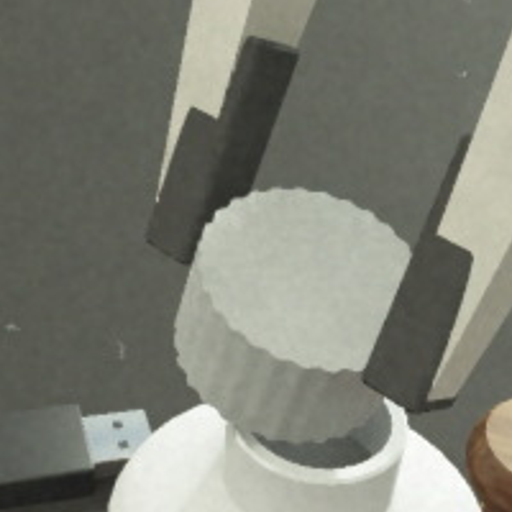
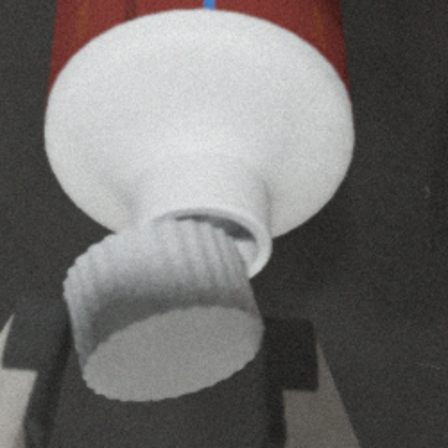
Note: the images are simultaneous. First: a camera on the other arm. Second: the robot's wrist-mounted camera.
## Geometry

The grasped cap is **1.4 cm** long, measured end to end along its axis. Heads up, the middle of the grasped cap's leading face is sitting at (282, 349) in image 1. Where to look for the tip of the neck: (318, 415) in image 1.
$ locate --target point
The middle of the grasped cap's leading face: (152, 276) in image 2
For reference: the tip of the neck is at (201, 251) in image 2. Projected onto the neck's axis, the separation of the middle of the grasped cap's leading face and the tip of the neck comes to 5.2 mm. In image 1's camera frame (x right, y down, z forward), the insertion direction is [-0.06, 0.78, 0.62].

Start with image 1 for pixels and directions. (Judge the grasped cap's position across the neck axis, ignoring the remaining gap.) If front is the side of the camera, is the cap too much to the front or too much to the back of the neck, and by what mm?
Too much to the back, 4.9 mm.
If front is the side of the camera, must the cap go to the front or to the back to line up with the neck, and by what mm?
To the front, 4.9 mm.
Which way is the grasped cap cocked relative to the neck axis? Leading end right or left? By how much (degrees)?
Left, 10°
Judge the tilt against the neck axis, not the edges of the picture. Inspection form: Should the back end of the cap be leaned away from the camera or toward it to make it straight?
The back end should be leaned 11° away from the camera.
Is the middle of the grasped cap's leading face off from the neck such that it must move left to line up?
No
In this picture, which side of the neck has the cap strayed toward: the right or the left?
It has strayed toward the left.
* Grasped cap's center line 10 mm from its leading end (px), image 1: (304, 297)
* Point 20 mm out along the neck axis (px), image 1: (340, 282)
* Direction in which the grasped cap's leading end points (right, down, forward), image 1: [-0.21, 0.62, 0.76]
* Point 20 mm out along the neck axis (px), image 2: (201, 365)
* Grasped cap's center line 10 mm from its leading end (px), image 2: (168, 332)
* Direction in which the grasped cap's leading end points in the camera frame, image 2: [-0.27, -0.89, 0.38]
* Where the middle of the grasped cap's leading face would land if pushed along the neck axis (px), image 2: (153, 248)
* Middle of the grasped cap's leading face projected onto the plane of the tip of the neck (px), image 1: (278, 381)
